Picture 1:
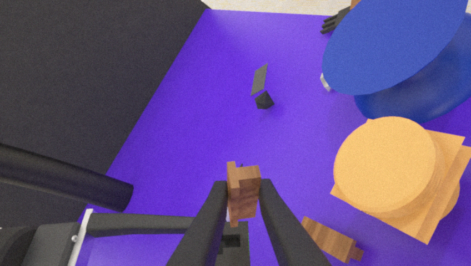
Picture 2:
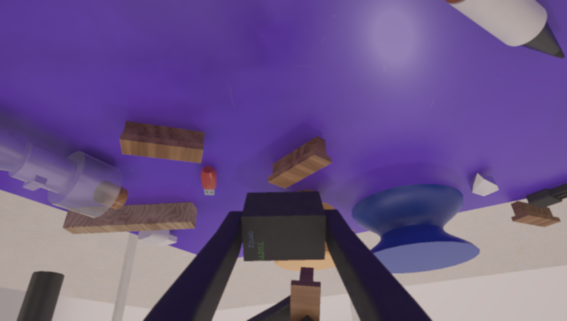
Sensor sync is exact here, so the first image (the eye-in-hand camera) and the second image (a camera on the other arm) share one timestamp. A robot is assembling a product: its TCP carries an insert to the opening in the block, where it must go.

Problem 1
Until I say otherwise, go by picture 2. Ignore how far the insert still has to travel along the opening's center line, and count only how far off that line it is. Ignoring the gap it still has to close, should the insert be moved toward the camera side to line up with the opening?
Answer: Yes
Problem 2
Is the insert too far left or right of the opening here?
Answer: right
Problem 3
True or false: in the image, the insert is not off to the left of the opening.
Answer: True
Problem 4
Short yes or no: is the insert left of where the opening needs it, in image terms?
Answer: No
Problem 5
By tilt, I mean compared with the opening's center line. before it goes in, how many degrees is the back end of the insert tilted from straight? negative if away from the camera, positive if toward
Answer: -3°
